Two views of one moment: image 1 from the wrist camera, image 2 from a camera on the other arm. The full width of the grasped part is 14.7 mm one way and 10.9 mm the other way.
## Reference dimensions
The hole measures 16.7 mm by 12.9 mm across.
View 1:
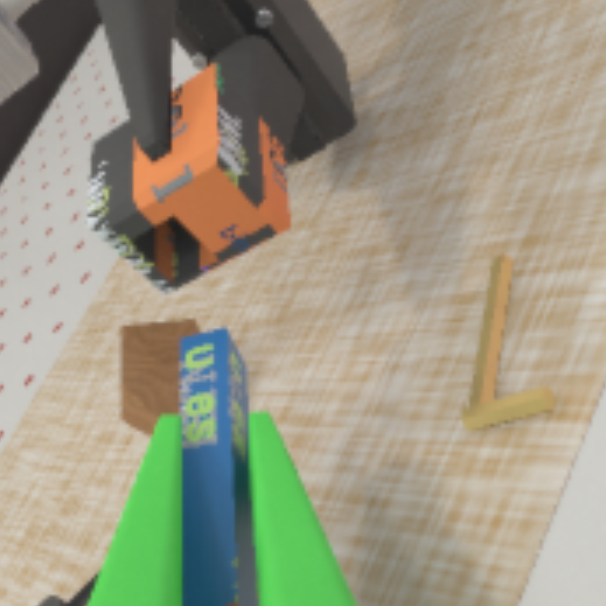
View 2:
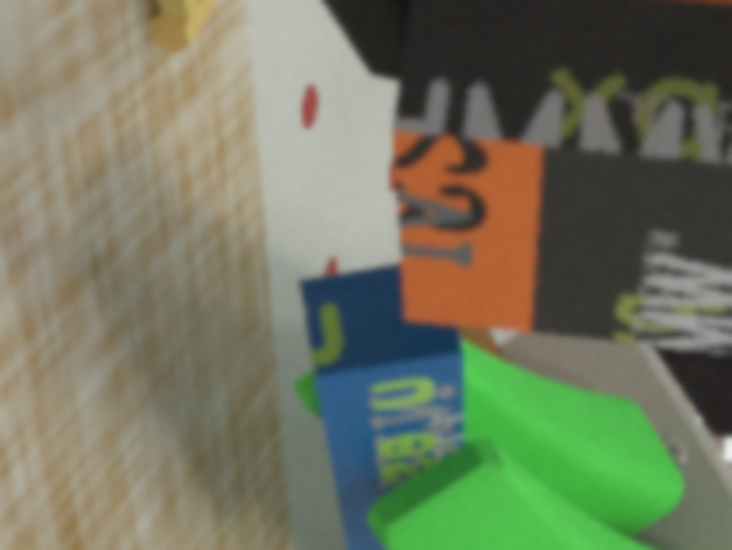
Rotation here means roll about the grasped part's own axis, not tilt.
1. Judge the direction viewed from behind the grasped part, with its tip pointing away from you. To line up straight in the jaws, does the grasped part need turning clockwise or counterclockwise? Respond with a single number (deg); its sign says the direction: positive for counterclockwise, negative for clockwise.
-18
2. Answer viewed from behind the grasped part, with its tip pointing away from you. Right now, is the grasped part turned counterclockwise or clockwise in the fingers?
Counterclockwise
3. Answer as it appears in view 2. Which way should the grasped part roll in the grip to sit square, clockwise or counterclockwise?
Counterclockwise
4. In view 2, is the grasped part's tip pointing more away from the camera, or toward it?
Toward
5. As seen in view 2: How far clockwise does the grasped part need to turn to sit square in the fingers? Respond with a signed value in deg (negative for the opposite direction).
-18
